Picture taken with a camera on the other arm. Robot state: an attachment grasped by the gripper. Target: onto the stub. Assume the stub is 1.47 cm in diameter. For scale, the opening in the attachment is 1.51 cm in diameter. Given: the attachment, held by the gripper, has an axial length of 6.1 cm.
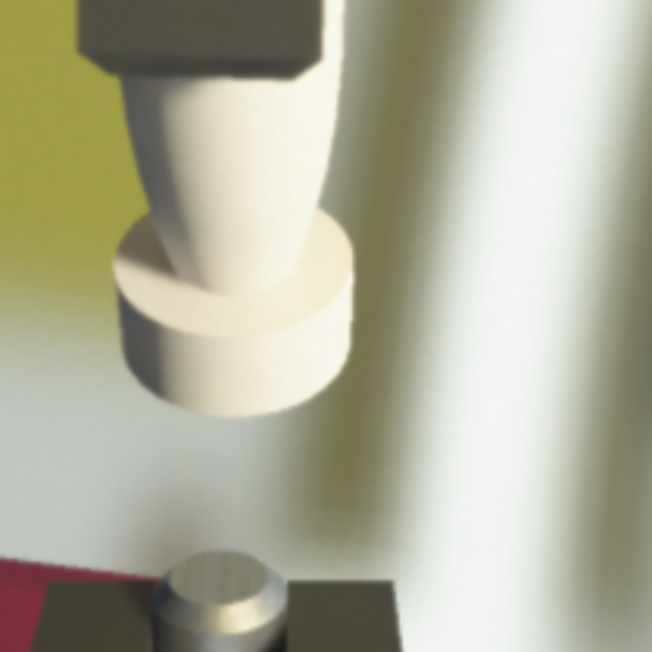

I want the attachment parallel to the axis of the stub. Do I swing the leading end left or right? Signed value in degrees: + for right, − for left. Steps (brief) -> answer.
Leading end at [235, 336]
30 mm back along its center line: [229, 87]
If it were straight, that would be at [232, 49]
The difference has a component of 3.9 px left
At about 10.67 px/mm, that's 3.9 / 10.67 = 0.4 mm
Its rear end leans asin(0.4 / 30) = 1° that way, so its leading end points right
So: -1

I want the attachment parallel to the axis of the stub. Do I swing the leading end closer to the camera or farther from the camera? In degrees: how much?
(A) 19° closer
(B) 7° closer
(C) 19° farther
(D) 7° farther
A

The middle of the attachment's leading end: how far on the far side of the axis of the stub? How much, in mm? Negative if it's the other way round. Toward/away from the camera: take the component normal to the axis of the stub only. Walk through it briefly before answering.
Leading end at [235, 336], stub at [219, 576]
Gap along the axis ≈ 27.5 mm
Pushed straight on, it lands at [237, 572]
Its miss has a component of 4.4 px farther from the camera
Scale that way ≈ 5.22 px/mm
Offset = 4.4 / 5.22 = 0.8 mm
So: 0.8
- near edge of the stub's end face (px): [219, 605]
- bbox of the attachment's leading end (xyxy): [121, 265, 348, 418]
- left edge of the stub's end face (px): [169, 578]
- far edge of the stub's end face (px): [219, 549]
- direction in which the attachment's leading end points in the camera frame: [0.00, 0.83, 0.56]
